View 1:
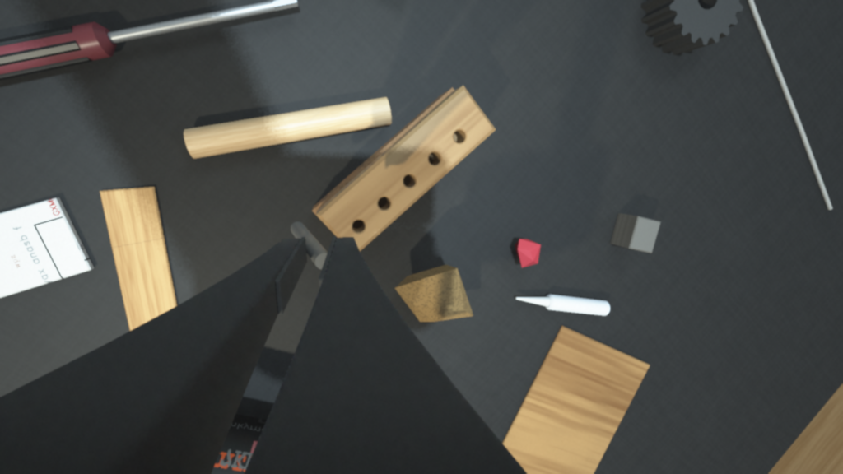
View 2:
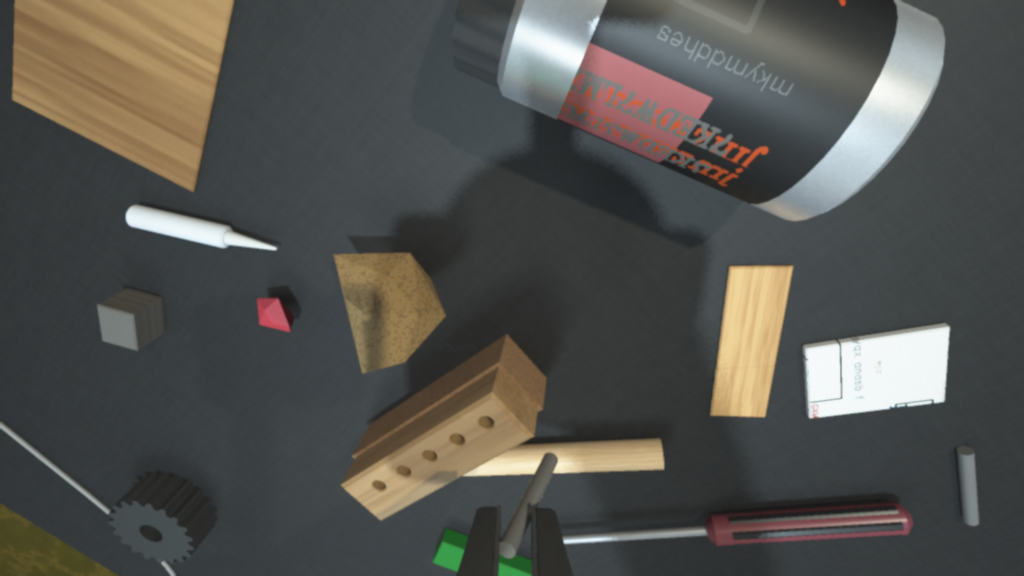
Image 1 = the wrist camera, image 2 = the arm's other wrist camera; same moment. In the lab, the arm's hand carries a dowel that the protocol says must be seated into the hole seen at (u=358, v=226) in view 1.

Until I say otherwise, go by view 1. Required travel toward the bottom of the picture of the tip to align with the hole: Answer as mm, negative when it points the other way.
+1.6
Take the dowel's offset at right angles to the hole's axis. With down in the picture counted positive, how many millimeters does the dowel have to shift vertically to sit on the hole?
1.6 mm
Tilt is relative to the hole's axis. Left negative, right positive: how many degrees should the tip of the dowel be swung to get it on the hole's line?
14°
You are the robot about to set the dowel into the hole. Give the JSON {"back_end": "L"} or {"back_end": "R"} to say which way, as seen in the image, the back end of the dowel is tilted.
{"back_end": "R"}
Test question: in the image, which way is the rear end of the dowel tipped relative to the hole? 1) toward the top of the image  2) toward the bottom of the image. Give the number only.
2
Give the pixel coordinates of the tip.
[297, 228]
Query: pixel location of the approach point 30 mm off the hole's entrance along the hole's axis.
[365, 238]
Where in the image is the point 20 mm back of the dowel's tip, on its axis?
[309, 243]
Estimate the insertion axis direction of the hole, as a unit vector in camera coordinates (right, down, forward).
[-0.23, -0.16, 0.96]
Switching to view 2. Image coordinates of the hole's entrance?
[486, 423]
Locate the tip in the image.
[550, 459]
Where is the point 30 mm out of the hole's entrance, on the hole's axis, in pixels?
[468, 490]
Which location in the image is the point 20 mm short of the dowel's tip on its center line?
[530, 499]
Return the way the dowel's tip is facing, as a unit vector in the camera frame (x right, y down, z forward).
[0.36, -0.29, 0.89]
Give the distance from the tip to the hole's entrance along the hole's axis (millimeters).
12.2
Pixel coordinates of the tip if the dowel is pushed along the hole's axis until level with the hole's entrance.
[552, 433]
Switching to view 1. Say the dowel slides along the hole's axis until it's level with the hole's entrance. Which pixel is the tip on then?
[299, 224]
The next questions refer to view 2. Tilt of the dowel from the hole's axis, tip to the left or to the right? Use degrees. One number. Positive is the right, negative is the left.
+15
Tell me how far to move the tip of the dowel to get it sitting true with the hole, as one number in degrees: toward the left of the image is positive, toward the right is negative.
15°
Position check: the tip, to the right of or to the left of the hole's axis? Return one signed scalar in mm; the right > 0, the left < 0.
+23.5
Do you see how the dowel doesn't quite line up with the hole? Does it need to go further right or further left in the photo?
It needs to go further left.
